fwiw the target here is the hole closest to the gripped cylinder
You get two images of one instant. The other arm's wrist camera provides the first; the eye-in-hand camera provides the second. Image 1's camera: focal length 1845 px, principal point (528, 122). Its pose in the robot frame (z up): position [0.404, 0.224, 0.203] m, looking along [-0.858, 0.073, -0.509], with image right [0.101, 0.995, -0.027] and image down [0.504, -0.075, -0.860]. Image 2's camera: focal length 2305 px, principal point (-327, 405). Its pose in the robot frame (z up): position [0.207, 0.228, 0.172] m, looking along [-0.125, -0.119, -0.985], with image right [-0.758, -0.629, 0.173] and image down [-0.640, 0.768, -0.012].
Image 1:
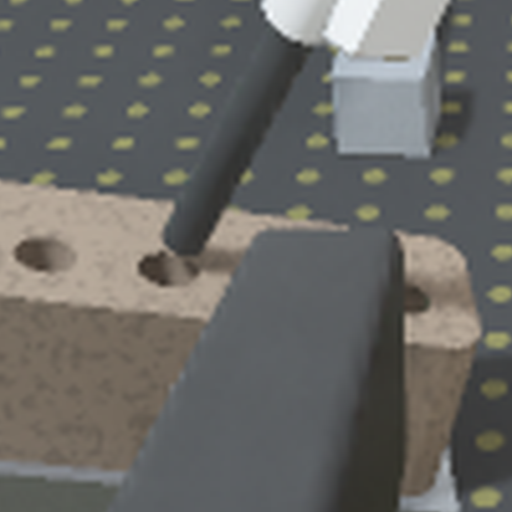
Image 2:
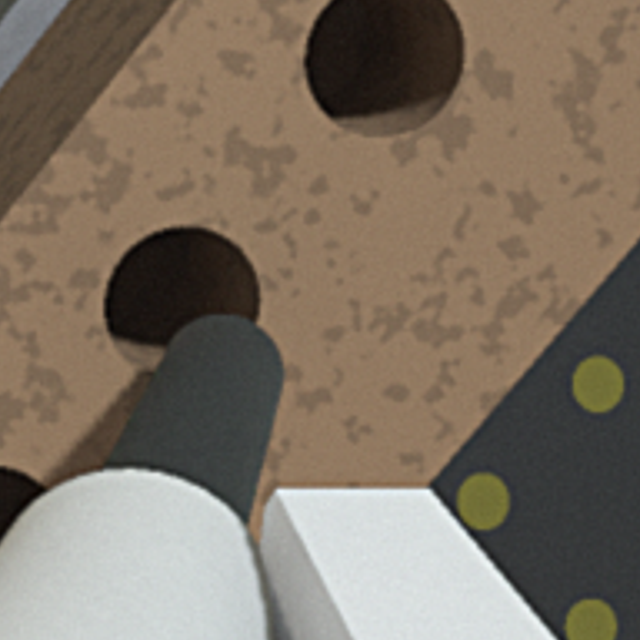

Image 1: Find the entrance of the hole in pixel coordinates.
(168, 269)
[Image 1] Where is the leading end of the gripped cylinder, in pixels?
(183, 239)
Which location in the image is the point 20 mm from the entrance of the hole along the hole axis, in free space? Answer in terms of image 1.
(191, 157)
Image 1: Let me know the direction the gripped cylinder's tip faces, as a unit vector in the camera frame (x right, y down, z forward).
[-0.45, 0.67, 0.59]
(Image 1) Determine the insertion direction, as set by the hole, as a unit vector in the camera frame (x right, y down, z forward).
[-0.25, 0.85, 0.45]
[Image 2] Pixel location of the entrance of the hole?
(182, 303)
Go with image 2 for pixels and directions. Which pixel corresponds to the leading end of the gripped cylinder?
(222, 373)
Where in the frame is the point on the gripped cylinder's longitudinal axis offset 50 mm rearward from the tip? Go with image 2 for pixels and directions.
(125, 624)
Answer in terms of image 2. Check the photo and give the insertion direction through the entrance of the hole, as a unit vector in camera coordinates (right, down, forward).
[0.00, -0.22, 0.98]
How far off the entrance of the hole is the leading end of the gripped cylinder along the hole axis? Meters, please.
0.0034 m
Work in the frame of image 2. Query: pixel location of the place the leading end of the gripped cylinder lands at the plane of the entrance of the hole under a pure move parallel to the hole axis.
(208, 361)
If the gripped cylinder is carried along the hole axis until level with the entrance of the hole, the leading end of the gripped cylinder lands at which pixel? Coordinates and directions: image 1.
(179, 258)
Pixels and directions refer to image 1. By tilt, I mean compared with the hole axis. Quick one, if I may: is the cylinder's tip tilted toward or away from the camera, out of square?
Away
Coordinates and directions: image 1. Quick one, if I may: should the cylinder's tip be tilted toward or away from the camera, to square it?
Toward
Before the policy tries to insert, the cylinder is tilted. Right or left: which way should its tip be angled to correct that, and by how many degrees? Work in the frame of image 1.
Right, 11 degrees
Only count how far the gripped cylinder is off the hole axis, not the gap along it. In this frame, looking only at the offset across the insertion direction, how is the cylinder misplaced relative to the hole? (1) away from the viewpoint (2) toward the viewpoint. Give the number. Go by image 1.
1
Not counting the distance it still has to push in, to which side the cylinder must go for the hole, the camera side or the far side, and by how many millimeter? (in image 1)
To the camera side, 3.7 mm.
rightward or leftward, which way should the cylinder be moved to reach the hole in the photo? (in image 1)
leftward
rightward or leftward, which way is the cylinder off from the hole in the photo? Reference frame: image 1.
rightward
